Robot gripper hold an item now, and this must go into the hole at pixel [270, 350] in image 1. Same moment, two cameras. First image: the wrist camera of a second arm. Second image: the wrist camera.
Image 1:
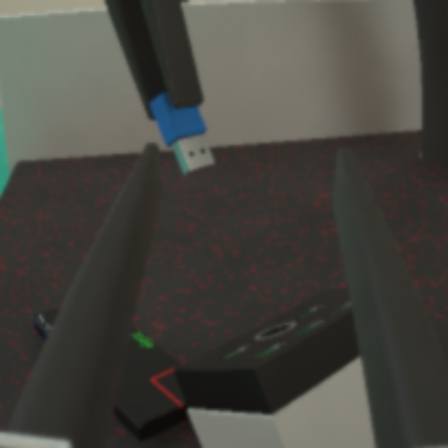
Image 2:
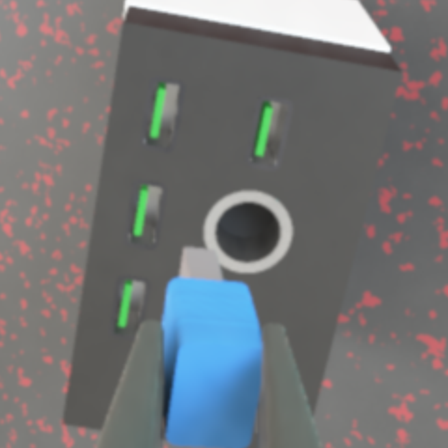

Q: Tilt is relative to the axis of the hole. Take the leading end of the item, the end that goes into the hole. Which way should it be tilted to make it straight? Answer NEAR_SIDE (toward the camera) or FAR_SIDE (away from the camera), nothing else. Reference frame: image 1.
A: FAR_SIDE
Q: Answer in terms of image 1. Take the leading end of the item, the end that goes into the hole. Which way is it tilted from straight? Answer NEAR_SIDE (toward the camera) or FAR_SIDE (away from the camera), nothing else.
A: NEAR_SIDE
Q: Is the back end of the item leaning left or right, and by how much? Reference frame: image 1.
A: Left, 3°
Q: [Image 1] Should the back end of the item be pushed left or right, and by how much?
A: Right, 3°
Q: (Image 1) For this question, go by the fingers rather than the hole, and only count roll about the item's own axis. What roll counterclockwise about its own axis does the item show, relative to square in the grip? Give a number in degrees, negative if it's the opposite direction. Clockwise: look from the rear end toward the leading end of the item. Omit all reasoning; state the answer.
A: -7
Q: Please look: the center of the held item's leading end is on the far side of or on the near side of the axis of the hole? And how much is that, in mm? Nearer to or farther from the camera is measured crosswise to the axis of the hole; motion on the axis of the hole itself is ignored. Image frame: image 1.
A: Far side, 8 mm
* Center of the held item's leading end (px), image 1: [199, 169]
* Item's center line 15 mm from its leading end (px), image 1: [184, 131]
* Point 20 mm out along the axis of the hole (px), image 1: [251, 298]
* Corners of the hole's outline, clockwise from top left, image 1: [253, 357], [278, 343], [287, 342], [262, 357]
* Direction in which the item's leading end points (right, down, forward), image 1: [0.39, 0.90, -0.19]
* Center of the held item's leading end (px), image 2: [194, 287]
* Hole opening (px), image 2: [162, 115]
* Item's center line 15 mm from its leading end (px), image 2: [204, 338]
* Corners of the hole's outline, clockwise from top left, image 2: [154, 81], [181, 85], [170, 148], [144, 143]
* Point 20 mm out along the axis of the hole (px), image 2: [159, 147]
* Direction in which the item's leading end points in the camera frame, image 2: [-0.08, -0.42, 0.90]
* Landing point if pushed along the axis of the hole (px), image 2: [195, 138]
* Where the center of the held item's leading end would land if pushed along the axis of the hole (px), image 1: [265, 347]
